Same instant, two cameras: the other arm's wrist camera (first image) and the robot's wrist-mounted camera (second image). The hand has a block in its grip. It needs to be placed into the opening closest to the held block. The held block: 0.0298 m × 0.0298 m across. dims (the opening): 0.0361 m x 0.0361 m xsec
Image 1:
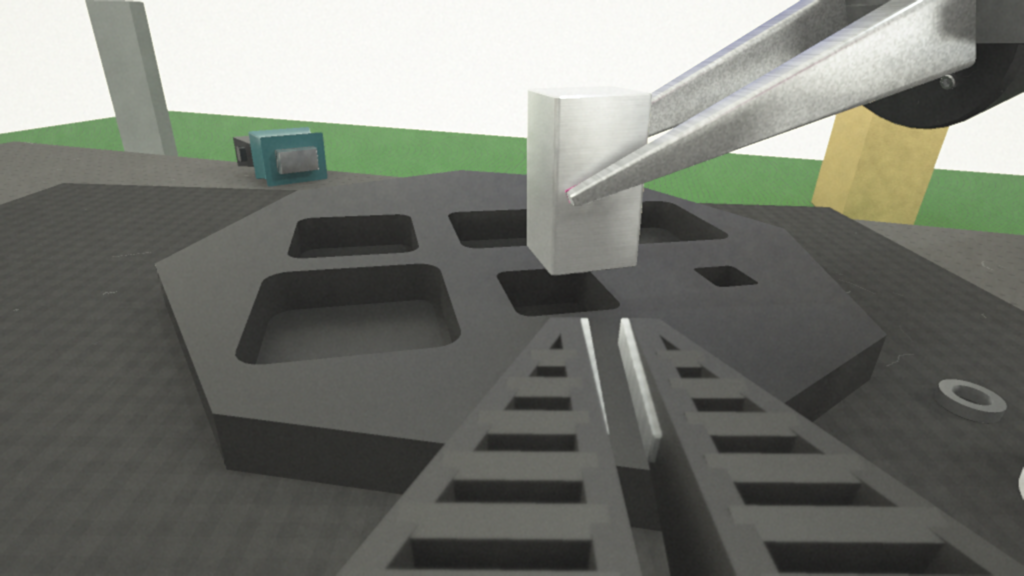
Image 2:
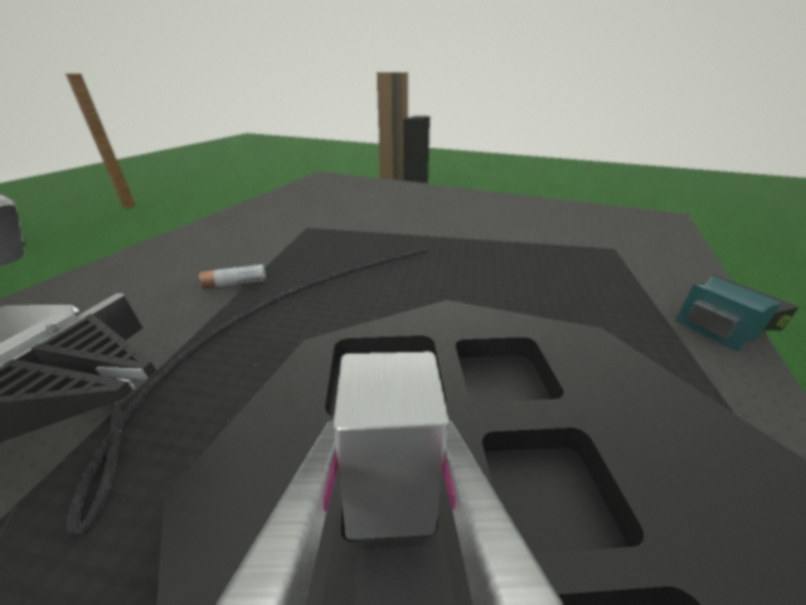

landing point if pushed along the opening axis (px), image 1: (576, 286)
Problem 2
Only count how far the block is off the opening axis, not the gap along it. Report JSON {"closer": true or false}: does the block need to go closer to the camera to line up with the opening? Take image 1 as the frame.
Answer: {"closer": true}
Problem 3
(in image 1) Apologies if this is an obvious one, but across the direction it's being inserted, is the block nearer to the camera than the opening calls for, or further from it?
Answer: further
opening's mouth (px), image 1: (555, 289)
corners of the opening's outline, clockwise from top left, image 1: (493, 272), (585, 265), (625, 308), (518, 317)
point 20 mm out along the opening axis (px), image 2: (387, 461)
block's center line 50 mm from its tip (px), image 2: (390, 394)
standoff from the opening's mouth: 12.0 mm
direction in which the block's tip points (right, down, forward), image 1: [0.01, 0.91, 0.42]
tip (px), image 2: (389, 493)
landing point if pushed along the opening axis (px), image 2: (390, 511)
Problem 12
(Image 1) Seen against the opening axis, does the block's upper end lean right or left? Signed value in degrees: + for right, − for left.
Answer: -3
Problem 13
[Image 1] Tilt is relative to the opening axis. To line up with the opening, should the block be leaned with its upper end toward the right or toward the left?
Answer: Its upper end should be leaned toward the right.
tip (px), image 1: (579, 255)
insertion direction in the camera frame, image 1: [-0.04, 0.90, 0.43]
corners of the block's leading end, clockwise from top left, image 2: (351, 459), (425, 456), (435, 535), (345, 540)
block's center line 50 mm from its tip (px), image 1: (585, 102)
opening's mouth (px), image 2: (388, 490)
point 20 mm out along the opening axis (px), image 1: (559, 234)
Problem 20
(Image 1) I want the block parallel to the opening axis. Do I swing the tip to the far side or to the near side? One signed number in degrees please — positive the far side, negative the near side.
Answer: 0
